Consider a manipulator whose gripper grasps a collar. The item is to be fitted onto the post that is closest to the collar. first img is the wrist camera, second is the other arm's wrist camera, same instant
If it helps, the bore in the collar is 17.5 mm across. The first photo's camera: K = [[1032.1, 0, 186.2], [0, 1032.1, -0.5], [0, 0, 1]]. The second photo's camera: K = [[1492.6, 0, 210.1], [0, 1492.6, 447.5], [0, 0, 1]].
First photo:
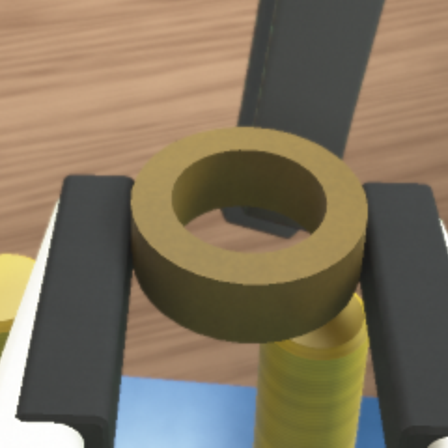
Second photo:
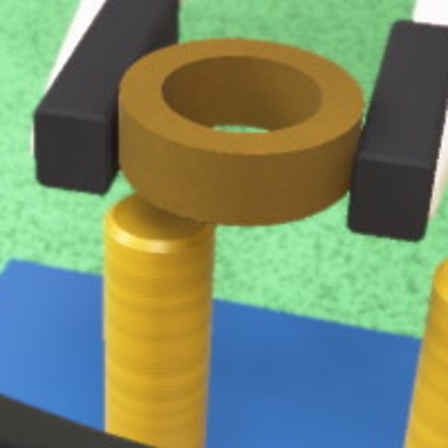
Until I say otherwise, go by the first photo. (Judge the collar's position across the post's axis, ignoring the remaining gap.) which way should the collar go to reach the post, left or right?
right
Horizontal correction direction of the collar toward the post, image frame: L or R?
R
